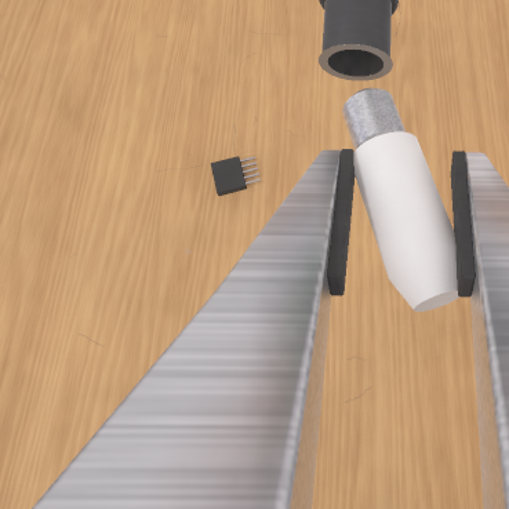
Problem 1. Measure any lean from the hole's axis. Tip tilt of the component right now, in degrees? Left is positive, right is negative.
+18°

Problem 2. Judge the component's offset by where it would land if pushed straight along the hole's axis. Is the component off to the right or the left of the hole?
It's off to the right.

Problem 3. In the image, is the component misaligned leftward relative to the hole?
No

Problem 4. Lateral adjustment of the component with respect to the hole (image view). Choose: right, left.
Left

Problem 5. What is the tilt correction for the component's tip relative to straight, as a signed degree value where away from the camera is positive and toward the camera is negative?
-12°

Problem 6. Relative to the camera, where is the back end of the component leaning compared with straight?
Toward the camera

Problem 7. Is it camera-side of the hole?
No.

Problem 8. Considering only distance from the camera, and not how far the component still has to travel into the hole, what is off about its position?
It is too far from the camera
